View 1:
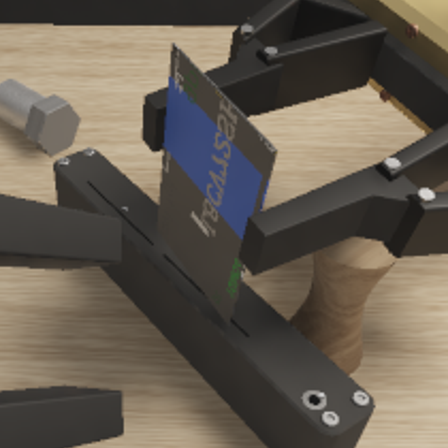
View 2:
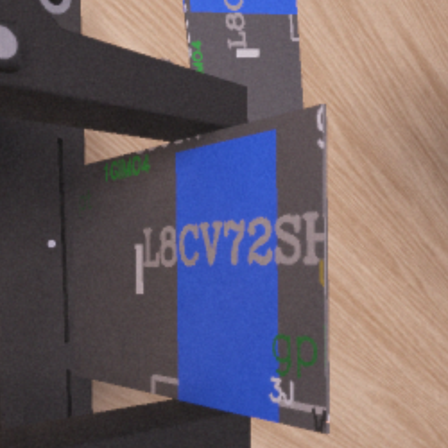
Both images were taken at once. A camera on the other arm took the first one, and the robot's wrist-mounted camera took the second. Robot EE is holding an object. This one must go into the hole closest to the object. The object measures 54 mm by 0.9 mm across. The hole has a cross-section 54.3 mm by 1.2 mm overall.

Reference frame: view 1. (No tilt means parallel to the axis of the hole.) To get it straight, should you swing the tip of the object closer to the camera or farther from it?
closer
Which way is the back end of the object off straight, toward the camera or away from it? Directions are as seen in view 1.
Toward the camera, by 8°.
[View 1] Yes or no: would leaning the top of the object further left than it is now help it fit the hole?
yes
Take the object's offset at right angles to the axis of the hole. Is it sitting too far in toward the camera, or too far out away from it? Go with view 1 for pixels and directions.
Too far out away from it
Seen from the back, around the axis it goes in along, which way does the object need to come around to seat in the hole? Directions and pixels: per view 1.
Counterclockwise
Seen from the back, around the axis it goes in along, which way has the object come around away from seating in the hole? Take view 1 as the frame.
Clockwise
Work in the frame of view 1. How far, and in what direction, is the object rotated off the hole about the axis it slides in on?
5 degrees clockwise
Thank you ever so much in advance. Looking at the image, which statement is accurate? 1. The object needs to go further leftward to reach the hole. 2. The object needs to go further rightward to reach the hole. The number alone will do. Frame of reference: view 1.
2
